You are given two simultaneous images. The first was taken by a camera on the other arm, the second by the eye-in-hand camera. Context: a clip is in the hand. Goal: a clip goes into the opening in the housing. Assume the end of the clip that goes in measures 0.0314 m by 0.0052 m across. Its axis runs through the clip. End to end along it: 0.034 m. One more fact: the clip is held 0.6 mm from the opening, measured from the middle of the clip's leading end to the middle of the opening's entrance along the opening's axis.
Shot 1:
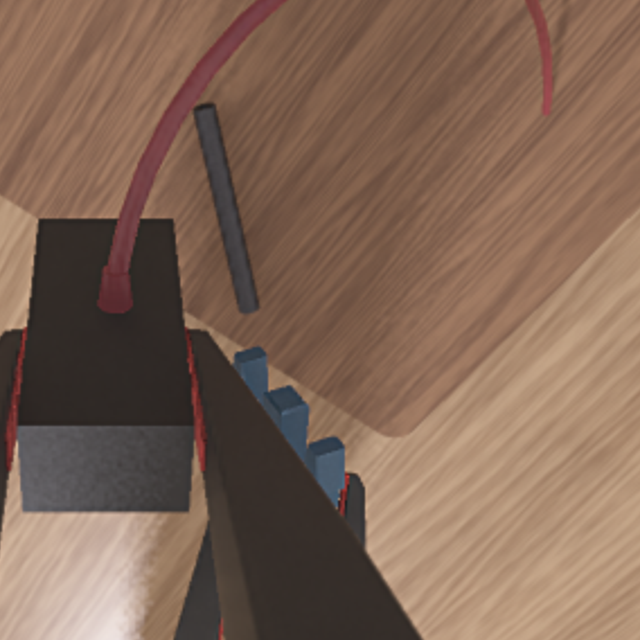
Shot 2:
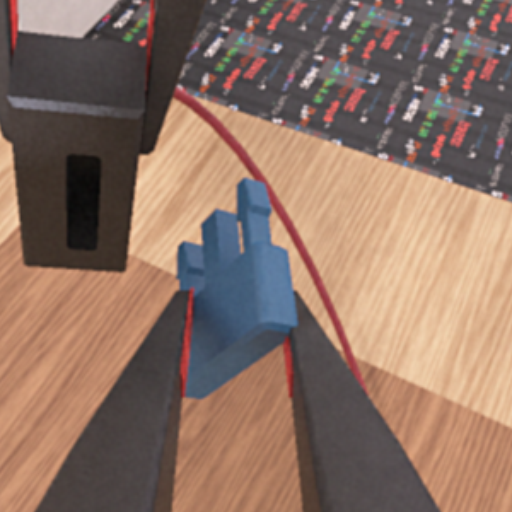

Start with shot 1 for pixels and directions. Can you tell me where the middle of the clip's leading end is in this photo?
x=286, y=397

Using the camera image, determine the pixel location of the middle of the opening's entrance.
x=114, y=391

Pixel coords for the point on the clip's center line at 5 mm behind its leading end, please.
x=284, y=420

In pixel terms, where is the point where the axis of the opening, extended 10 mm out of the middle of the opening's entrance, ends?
x=114, y=437

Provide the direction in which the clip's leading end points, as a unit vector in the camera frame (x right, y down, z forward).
[-0.05, -0.79, -0.62]

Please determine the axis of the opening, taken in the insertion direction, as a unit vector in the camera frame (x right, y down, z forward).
[0.00, -0.80, -0.60]

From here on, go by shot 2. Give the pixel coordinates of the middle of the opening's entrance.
x=82, y=206

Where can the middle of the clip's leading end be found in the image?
x=218, y=217

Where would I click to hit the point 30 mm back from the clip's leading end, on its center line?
x=229, y=348

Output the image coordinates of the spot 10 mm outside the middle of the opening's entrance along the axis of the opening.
x=79, y=247

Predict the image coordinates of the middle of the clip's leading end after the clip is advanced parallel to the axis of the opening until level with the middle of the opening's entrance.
x=218, y=214

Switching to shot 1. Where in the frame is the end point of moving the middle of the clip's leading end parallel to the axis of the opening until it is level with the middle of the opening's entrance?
x=286, y=394

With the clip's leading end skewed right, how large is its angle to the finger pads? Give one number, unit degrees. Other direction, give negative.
-4

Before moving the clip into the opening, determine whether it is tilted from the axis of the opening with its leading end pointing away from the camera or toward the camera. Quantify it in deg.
Toward, 1°

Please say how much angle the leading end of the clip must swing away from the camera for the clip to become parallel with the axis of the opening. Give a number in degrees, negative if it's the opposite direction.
1

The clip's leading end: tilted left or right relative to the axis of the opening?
Left

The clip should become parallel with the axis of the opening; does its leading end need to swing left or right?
Right

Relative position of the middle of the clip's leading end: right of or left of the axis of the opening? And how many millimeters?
Right, 27.7 mm

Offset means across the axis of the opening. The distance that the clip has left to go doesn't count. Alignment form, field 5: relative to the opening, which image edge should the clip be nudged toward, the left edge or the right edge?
Left edge

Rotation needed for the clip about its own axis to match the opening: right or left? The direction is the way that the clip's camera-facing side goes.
Left

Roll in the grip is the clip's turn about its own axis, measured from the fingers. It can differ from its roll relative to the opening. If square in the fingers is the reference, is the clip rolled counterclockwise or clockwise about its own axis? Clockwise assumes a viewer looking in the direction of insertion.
Clockwise

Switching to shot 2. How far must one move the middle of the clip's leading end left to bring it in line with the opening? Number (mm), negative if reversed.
27.8
